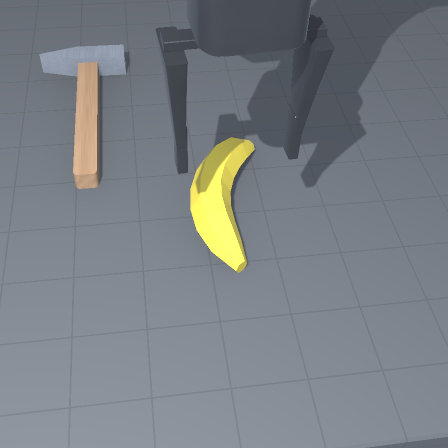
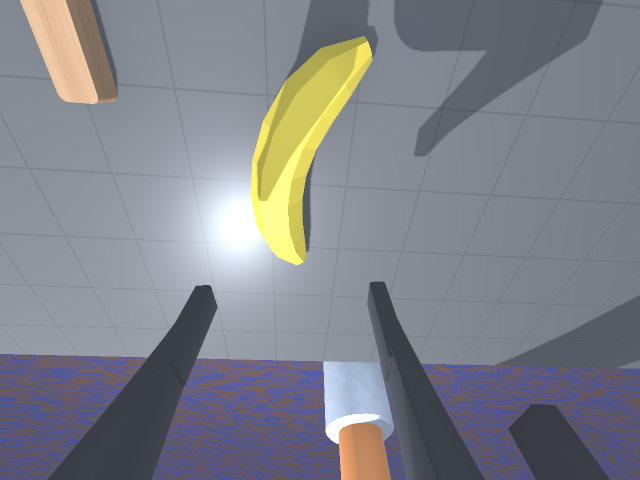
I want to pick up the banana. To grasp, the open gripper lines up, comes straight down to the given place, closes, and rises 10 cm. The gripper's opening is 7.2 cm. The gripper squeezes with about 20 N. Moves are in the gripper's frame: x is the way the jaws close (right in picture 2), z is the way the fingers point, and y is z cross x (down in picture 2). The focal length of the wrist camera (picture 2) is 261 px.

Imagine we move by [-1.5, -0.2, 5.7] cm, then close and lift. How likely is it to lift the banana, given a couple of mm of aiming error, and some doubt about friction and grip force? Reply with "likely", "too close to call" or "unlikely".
too close to call

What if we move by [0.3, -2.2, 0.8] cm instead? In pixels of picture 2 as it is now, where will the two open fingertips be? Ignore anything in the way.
[216, 249] and [376, 246]

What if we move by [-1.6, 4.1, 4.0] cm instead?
[223, 299] and [328, 296]

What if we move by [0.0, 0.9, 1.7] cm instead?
[229, 285] and [361, 282]

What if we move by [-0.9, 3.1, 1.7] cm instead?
[220, 314] and [343, 311]
